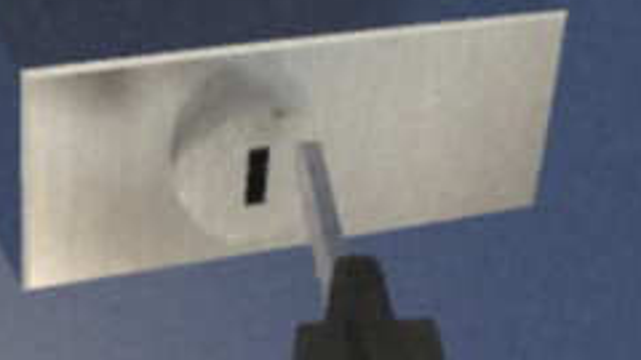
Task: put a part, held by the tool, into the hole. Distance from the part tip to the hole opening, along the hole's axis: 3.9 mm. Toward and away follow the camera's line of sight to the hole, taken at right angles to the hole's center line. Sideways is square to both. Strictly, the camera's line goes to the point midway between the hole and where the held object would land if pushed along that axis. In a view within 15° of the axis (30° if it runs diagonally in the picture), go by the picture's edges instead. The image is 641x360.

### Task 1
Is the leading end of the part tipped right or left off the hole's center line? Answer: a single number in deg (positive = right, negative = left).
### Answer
+18

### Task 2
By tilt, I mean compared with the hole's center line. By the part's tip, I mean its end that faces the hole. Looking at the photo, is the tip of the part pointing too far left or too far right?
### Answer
It's pointing too far right.

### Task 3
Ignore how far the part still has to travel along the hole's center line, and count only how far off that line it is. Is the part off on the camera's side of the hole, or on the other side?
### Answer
the camera's side

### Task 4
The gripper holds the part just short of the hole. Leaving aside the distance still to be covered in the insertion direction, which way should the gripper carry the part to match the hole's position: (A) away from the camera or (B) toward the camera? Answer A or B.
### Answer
A

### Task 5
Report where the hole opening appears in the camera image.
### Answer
(256, 176)

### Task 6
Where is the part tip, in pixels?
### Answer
(304, 150)

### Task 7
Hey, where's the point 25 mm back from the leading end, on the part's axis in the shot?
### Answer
(337, 292)

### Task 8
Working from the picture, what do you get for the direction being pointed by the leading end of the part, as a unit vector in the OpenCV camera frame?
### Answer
[-0.01, -0.62, 0.79]

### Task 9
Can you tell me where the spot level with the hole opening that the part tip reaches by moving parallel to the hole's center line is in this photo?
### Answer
(290, 136)

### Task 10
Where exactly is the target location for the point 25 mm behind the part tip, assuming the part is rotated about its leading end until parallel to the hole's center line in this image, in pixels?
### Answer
(404, 259)
